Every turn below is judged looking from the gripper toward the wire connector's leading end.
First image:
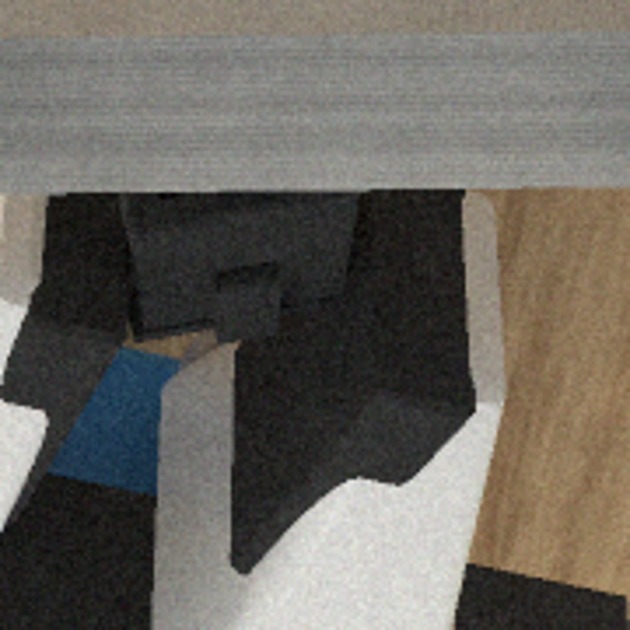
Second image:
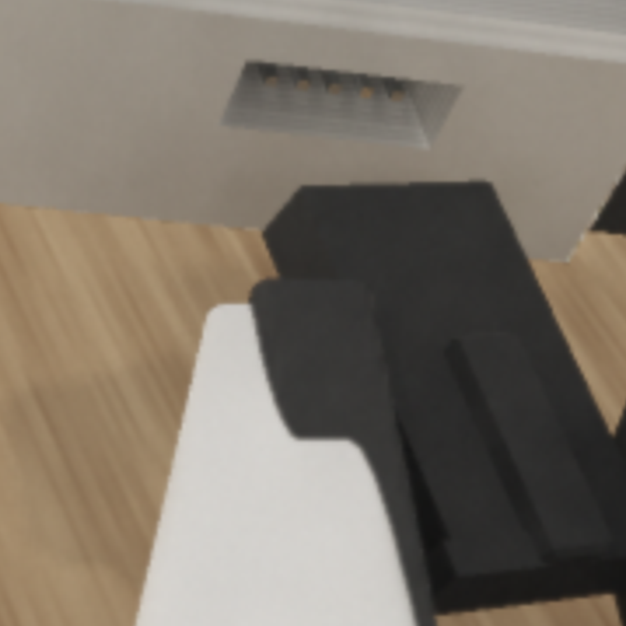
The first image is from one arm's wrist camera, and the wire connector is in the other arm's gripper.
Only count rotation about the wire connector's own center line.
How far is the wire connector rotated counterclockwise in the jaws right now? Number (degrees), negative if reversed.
-19

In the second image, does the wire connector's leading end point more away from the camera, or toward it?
Away

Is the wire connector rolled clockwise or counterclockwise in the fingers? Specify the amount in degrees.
19° clockwise

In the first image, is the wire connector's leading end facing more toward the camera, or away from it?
Toward
